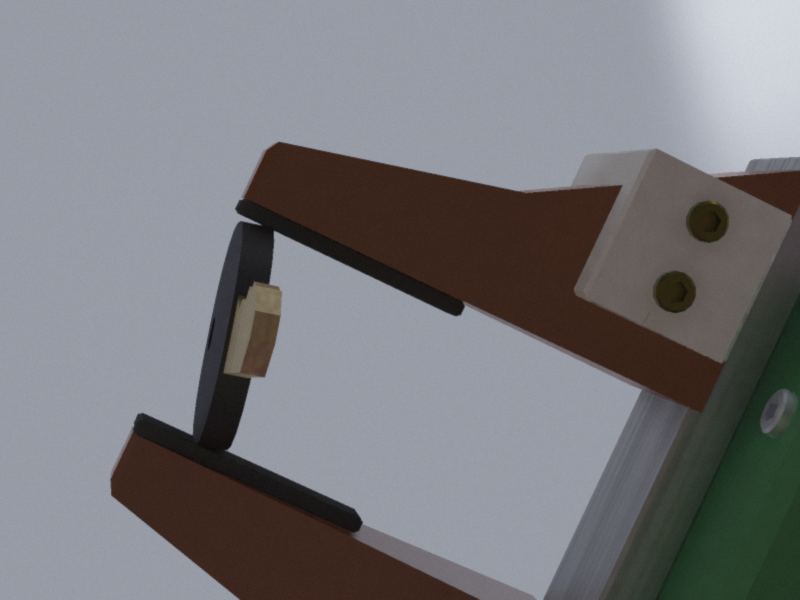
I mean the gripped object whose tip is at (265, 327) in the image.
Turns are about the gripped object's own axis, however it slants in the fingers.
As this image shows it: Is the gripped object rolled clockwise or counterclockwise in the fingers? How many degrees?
14 degrees counterclockwise
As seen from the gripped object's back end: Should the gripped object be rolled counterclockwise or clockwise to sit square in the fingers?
Counterclockwise
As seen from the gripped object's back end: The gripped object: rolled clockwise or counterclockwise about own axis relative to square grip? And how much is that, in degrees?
14 degrees clockwise
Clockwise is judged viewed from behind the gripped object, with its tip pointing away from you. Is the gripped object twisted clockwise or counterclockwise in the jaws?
Clockwise
